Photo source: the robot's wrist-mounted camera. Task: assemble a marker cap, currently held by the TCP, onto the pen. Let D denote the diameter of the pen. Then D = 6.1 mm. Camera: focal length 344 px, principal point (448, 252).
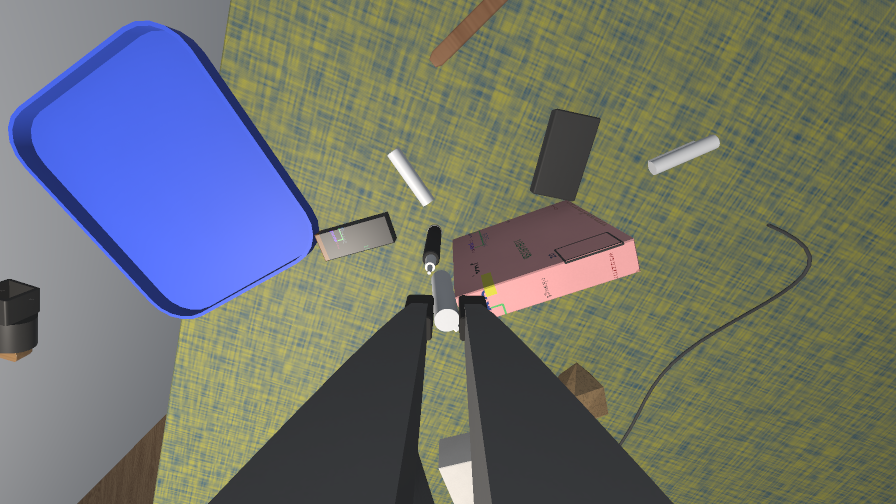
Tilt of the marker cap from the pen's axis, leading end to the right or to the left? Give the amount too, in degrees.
left, 4.0°

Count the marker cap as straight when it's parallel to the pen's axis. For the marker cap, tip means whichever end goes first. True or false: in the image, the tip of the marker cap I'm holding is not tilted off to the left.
False

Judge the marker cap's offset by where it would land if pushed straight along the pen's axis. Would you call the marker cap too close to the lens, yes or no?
Yes

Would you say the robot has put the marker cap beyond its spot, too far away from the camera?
No

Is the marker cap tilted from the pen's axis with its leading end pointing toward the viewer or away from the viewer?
away

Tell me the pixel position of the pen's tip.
(429, 273)

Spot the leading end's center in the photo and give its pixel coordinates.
(441, 279)

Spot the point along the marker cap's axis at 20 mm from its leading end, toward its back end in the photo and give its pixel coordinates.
(443, 296)

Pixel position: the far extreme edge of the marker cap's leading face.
(440, 288)

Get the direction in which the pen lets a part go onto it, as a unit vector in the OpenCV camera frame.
[0.00, -0.33, 0.94]

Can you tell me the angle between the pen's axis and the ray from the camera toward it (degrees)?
23.1°

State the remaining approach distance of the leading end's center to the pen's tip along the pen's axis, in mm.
9 mm

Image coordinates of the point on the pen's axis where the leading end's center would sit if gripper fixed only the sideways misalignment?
(428, 280)

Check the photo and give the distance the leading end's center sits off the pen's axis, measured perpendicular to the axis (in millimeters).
6 mm
